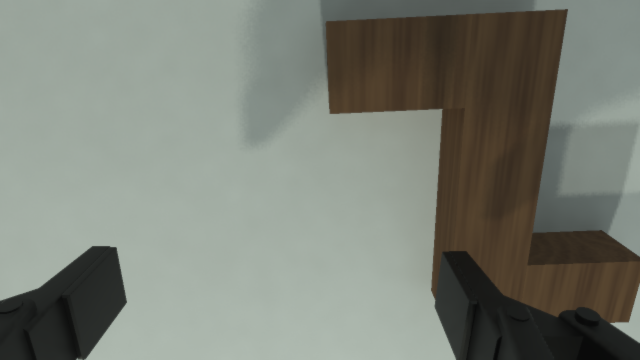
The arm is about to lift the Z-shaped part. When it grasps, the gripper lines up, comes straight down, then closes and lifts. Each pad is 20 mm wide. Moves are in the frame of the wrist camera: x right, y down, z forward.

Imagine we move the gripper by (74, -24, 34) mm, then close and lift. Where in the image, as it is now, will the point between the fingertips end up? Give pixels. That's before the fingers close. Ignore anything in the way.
(478, 193)

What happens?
It's held firmly, and lifts cleanly.

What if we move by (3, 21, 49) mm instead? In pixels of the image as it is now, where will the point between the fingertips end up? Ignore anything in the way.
(299, 298)

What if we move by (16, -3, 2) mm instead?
(333, 264)

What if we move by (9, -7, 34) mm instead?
(311, 238)

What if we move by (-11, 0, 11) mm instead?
(249, 269)
